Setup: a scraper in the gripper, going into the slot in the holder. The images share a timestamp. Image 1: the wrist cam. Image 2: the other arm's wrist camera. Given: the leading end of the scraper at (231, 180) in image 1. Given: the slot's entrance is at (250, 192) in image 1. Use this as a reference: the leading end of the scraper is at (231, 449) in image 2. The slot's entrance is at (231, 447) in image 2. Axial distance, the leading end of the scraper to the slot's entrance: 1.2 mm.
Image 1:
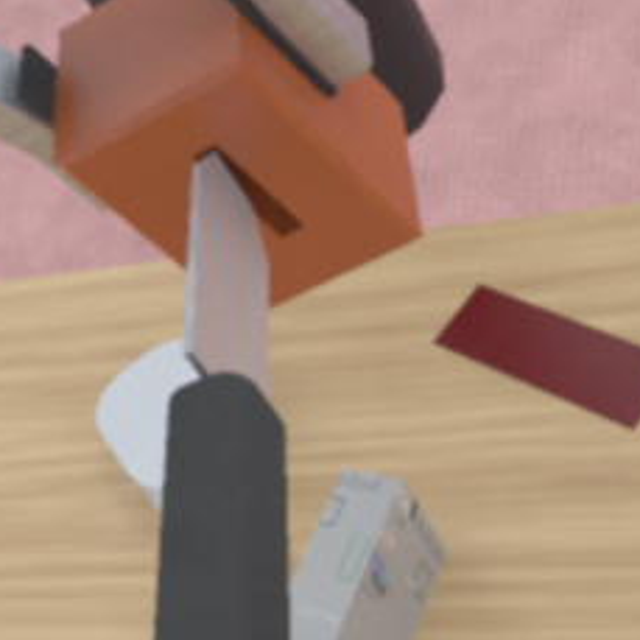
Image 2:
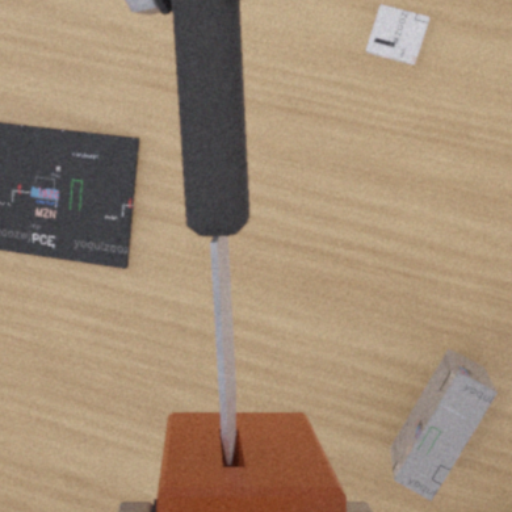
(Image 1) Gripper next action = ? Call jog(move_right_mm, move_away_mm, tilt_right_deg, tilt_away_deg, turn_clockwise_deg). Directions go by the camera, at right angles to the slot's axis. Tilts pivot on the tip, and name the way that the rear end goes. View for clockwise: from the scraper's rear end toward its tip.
jog(2.5, 4.2, 3, 10, -8)
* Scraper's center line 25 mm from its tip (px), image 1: (229, 296)
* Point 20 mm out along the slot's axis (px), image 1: (257, 301)
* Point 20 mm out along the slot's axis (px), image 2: (231, 349)
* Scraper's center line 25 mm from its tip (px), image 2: (224, 330)
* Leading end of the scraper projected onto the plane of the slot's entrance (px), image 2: (231, 455)
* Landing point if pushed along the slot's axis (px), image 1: (231, 174)
